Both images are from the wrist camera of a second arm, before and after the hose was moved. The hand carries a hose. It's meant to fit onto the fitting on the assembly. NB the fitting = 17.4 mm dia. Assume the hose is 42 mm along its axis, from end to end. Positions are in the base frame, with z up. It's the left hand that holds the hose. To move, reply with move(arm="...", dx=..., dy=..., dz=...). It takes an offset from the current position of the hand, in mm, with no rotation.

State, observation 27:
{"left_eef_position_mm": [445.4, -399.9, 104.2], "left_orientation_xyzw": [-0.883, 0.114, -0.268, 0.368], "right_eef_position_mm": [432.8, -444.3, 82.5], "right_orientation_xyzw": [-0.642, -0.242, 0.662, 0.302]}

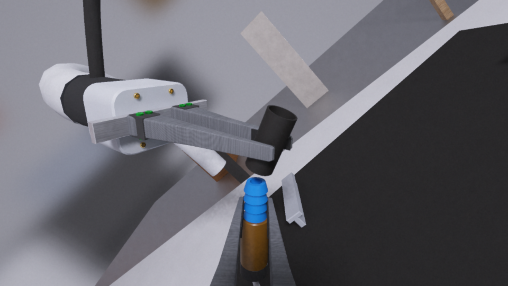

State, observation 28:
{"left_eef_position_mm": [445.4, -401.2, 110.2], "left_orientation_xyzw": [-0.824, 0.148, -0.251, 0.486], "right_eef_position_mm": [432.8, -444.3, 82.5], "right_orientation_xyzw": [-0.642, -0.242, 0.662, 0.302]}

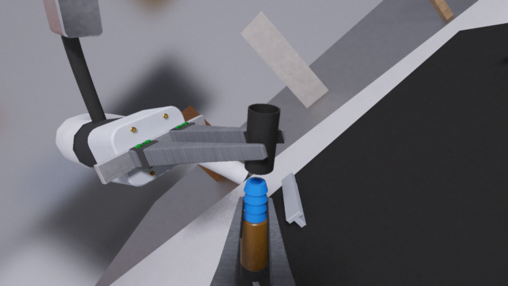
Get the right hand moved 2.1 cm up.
move(arm="right", dx=0.0, dy=0.0, dz=21.0)
